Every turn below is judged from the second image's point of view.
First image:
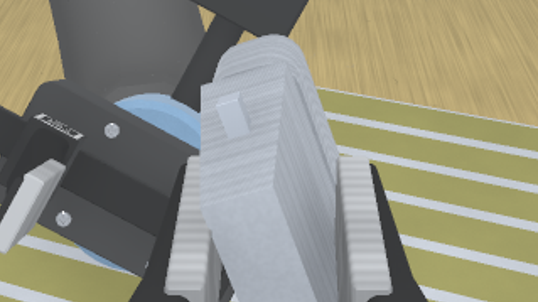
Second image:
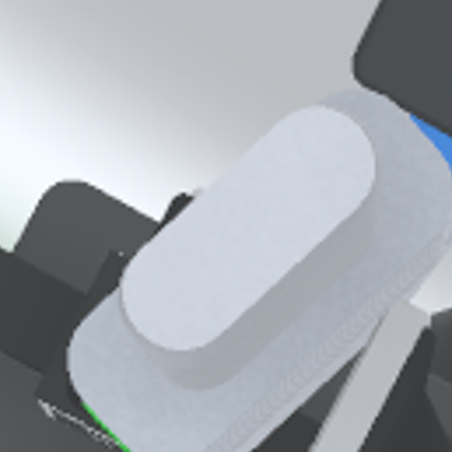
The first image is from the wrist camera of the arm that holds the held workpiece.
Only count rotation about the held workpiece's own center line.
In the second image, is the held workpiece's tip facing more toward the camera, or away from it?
Toward

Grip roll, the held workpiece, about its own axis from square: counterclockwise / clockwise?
Clockwise
